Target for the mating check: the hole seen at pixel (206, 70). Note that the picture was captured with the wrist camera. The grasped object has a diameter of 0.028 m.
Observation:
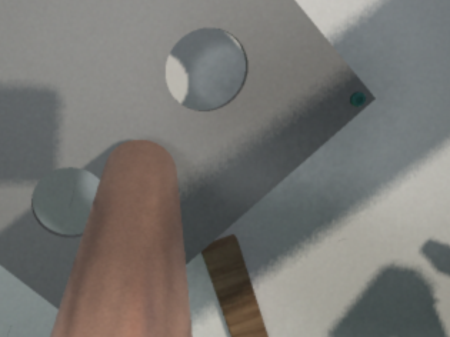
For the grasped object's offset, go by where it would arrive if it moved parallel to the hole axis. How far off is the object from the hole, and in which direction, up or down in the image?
37.9 mm down

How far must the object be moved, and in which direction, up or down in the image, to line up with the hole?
37.9 mm up

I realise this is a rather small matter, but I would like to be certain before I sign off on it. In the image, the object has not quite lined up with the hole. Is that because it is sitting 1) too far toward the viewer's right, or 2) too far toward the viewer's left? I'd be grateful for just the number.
2

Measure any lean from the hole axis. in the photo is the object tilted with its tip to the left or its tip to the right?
right

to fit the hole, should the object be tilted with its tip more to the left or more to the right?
left

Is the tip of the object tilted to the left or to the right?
The tip is tilted to the right.
